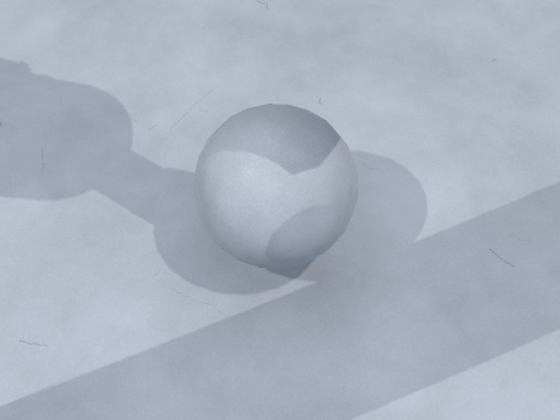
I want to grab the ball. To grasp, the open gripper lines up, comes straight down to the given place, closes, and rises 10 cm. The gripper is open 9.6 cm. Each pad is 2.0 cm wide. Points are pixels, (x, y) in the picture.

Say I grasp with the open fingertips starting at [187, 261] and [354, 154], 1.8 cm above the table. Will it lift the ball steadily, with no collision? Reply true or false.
true
